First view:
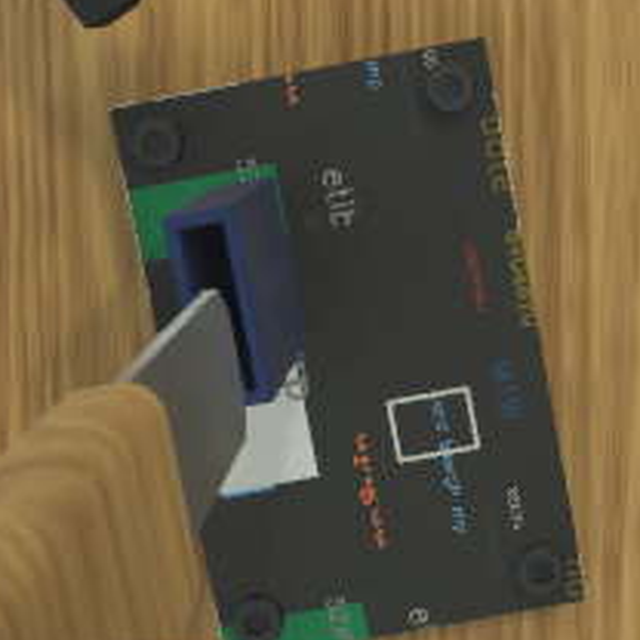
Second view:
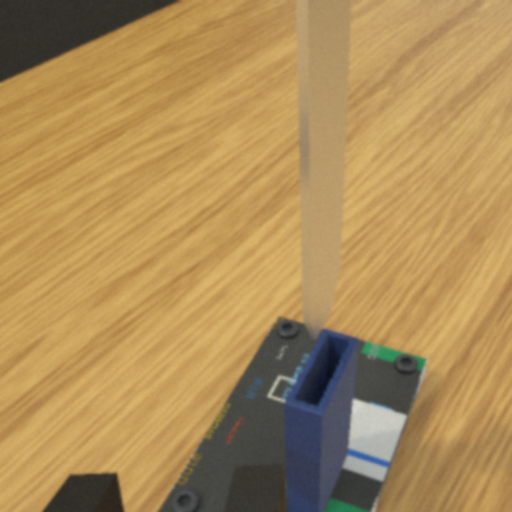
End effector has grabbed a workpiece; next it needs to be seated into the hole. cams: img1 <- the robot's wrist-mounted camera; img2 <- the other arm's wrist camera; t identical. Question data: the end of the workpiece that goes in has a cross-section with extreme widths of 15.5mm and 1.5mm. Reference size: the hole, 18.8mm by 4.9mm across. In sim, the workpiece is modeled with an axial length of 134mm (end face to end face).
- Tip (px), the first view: (233, 353)
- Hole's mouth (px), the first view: (217, 311)
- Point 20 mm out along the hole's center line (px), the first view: (192, 339)
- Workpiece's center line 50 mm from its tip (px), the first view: (167, 446)
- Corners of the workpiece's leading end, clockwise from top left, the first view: (221, 313), (228, 312), (244, 392), (237, 394)
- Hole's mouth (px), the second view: (323, 367)
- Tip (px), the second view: (322, 324)
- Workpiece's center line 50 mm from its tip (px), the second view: (325, 60)
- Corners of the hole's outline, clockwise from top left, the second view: (328, 333), (350, 339), (317, 406), (294, 398)
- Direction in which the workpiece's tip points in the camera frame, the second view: [-0.01, 0.65, 0.76]
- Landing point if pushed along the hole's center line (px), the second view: (321, 352)
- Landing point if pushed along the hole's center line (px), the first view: (241, 341)
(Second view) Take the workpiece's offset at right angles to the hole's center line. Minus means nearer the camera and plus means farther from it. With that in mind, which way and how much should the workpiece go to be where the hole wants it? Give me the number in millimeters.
-4 mm
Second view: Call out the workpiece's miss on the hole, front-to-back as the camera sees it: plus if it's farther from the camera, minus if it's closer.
+4 mm
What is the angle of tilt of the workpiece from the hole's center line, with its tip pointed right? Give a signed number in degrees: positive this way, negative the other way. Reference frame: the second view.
1
